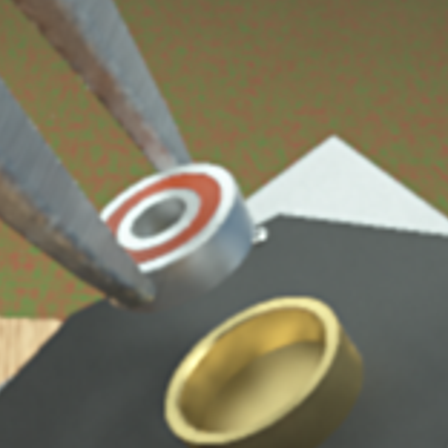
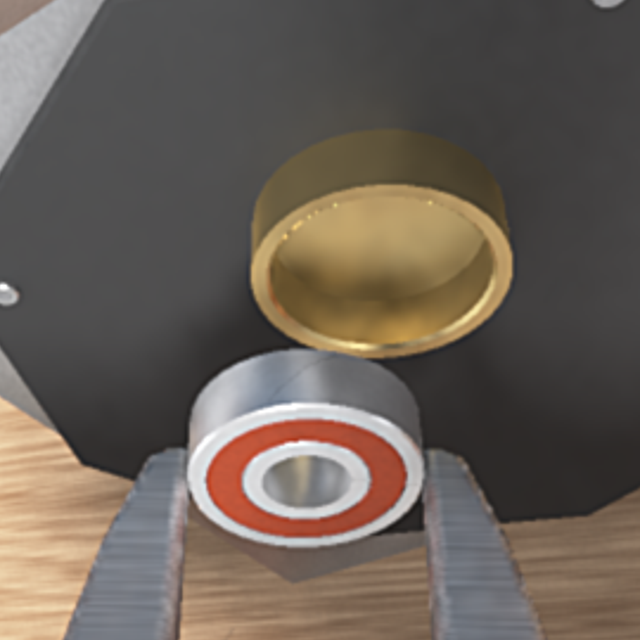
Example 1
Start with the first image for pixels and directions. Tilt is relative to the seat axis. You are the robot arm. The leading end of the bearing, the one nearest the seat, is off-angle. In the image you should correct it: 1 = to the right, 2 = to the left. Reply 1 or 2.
1
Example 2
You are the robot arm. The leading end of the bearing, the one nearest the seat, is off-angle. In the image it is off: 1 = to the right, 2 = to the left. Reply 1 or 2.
2
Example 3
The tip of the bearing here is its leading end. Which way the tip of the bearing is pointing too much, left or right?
It points too much to the left.
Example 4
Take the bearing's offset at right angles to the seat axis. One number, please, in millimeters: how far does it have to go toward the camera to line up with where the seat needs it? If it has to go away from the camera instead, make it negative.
+10.5 mm
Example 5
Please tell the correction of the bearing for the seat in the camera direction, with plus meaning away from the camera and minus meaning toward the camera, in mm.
-10.5 mm
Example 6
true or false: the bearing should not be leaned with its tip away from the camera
true
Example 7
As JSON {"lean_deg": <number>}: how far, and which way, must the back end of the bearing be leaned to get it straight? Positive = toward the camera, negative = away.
{"lean_deg": -4.1}
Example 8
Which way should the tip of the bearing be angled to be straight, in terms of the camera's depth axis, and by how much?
Toward the camera, 4.1°
